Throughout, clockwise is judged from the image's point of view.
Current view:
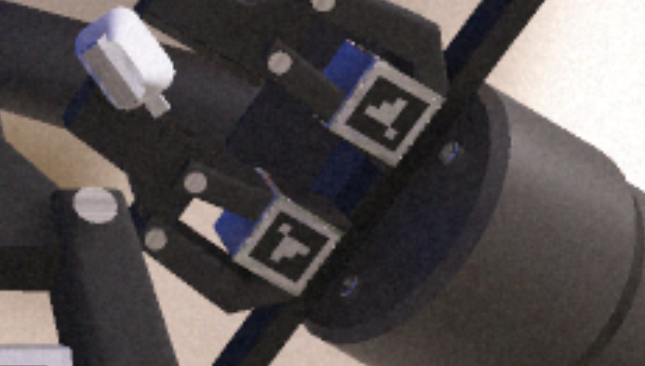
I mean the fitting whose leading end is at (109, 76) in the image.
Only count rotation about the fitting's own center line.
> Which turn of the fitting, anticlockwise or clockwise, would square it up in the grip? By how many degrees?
22° anticlockwise
